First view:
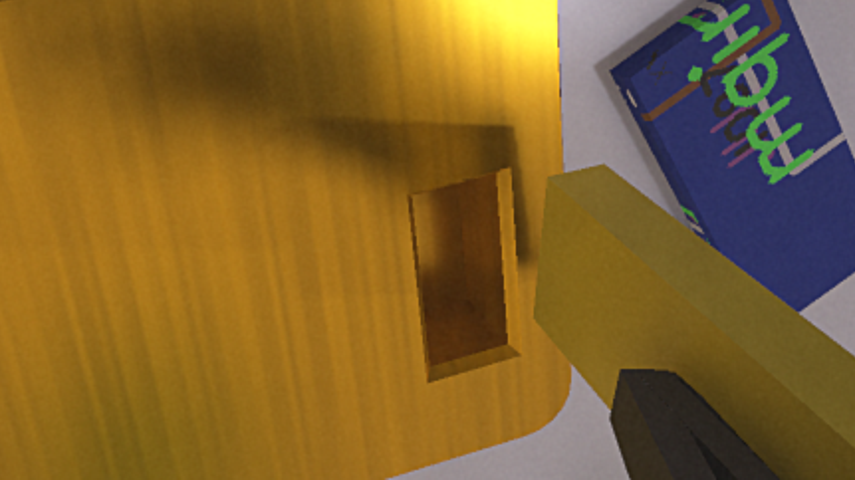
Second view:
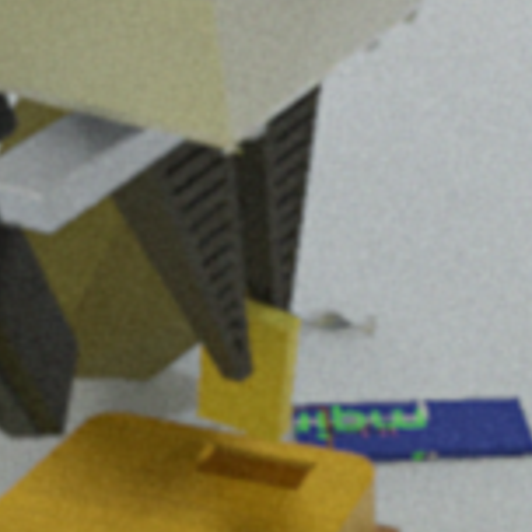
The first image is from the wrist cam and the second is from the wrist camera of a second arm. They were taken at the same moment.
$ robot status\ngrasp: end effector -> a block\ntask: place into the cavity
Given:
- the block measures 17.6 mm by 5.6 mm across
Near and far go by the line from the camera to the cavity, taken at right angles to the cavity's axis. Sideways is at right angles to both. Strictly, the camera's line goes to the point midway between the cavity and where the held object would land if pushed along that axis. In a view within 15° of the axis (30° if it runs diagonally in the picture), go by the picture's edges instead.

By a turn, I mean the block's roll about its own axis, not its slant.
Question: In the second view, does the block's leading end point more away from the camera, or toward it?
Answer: away
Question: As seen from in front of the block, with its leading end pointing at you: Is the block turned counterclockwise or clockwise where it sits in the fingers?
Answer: clockwise
